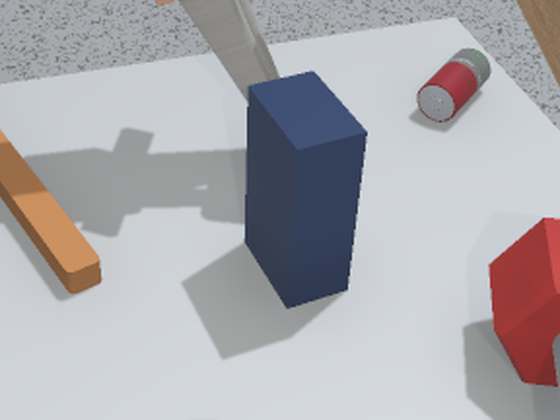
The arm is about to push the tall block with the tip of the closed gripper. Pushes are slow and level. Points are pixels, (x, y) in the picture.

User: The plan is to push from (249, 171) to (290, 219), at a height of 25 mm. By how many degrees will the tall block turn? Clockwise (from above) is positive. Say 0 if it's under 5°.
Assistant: 0
